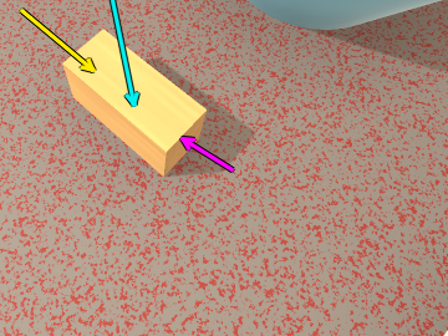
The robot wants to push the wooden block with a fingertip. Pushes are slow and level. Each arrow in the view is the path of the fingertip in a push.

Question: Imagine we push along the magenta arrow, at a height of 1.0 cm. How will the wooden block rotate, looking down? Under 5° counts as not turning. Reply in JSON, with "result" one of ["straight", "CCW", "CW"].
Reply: {"result": "straight"}
